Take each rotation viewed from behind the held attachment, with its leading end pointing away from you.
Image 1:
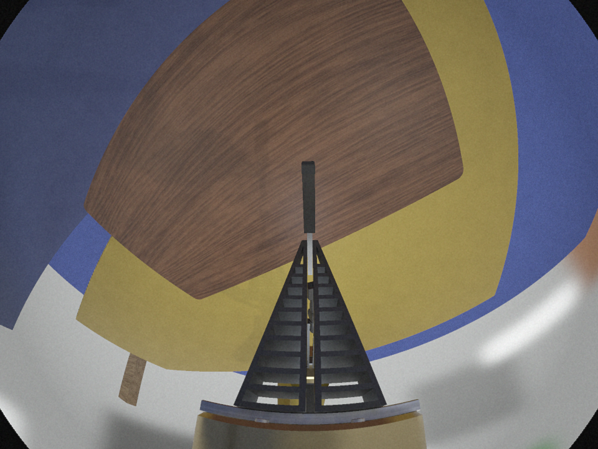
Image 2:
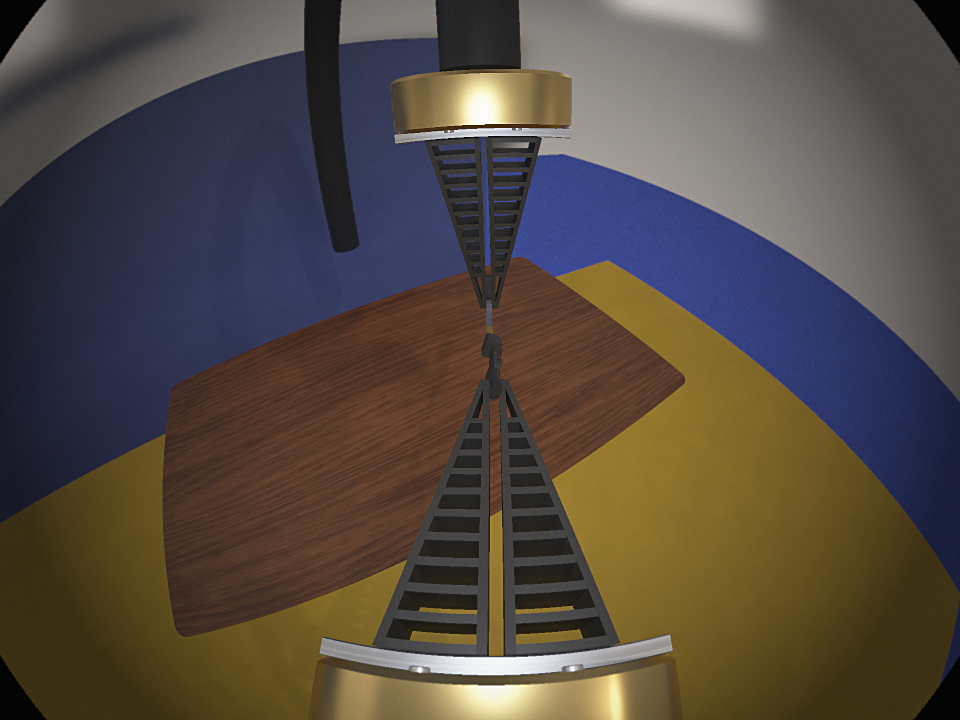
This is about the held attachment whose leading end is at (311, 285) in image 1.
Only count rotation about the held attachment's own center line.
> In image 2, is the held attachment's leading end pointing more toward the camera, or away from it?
away
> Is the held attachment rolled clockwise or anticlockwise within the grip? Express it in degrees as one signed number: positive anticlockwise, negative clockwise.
-21.4
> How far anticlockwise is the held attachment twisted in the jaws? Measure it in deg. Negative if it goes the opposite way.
-21.4
